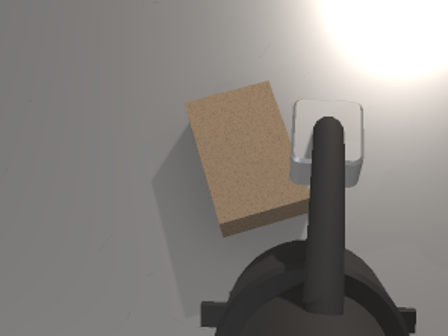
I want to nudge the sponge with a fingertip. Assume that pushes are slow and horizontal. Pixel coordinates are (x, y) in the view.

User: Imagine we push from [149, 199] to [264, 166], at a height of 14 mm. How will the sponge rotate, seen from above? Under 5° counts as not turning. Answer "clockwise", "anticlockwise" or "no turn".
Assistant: anticlockwise
